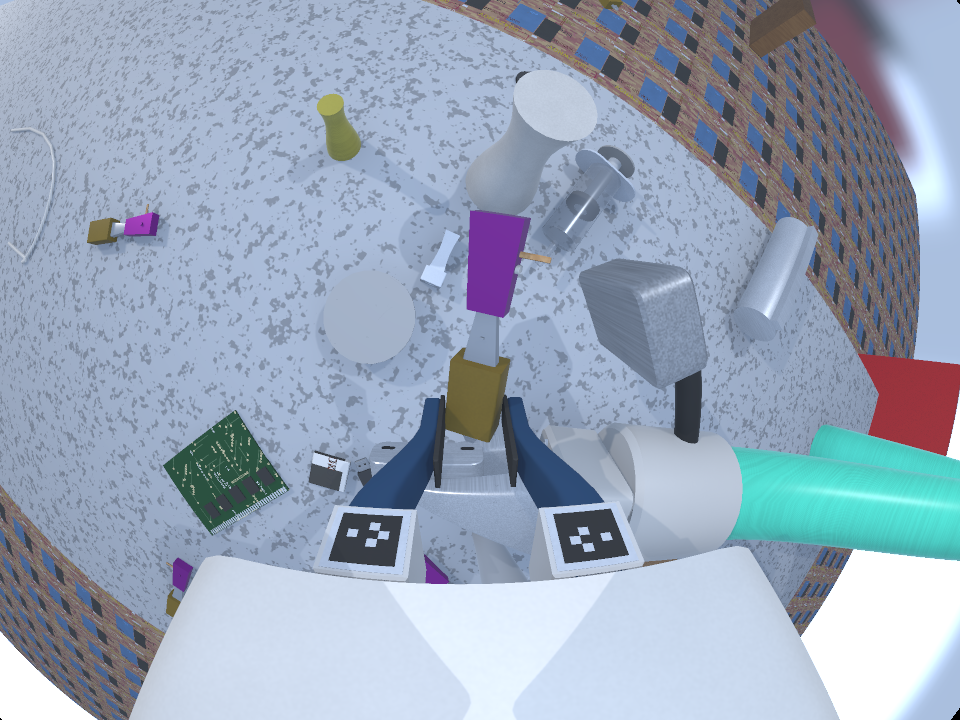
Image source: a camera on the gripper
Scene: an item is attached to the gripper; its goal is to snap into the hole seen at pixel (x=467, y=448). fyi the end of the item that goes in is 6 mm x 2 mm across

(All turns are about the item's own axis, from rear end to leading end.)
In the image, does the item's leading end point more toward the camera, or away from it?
Away

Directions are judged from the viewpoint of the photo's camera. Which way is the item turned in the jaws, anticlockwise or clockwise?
Clockwise

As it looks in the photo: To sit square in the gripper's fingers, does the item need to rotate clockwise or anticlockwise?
Anticlockwise
